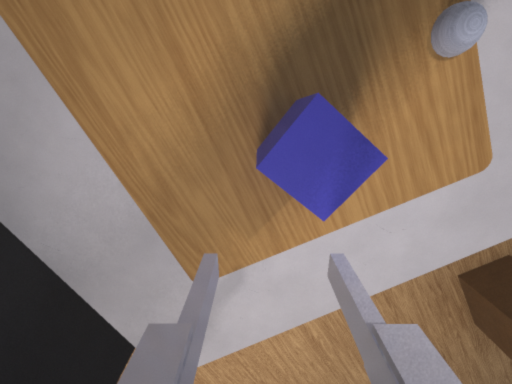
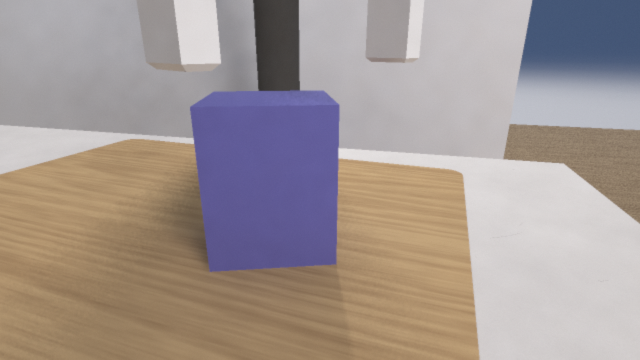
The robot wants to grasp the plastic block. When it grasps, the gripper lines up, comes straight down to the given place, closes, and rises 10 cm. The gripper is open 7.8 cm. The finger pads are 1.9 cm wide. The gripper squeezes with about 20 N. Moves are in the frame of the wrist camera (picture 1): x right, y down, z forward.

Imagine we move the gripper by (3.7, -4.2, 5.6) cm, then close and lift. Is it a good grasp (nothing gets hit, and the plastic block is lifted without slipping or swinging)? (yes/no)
no

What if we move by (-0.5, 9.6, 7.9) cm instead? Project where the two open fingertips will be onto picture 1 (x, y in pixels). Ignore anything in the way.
(226, 329) and (298, 329)

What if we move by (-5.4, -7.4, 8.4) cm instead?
(181, 171) and (253, 170)
